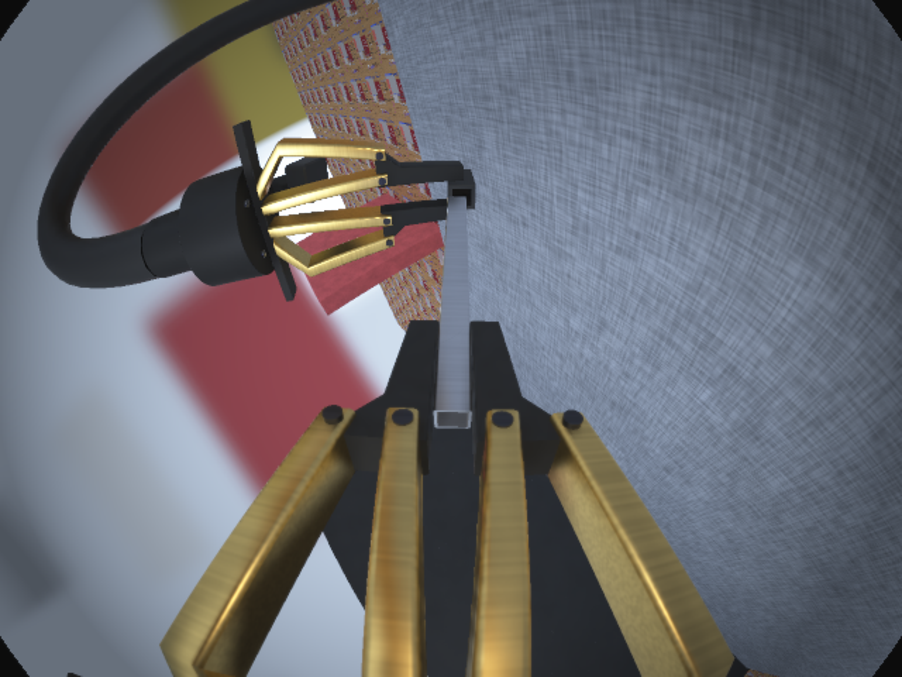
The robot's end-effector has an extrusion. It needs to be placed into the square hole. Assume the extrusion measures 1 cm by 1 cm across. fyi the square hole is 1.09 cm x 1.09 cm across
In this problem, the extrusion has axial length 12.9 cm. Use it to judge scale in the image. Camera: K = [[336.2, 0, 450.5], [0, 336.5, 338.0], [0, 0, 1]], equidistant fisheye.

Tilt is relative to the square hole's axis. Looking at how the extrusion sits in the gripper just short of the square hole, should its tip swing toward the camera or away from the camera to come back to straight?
Its tip should swing 1.7° away from the camera.
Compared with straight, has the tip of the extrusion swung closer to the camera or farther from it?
closer
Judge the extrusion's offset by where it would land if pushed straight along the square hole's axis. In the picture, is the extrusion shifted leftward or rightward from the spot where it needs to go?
It's shifted leftward.
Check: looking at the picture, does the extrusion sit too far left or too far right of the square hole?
Too far left
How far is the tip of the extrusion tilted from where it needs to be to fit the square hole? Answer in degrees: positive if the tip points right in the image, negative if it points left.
+3.4°
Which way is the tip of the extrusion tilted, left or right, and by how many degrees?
Right, 3.4 degrees
